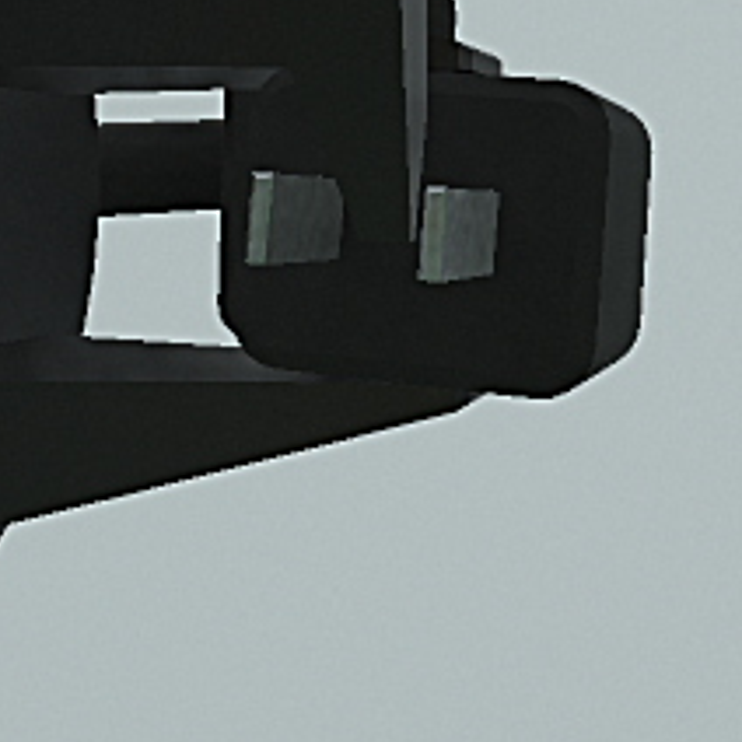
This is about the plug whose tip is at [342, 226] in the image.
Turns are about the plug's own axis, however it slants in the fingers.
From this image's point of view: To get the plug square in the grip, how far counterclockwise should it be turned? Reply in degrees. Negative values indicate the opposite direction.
4
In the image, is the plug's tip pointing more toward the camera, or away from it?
Toward
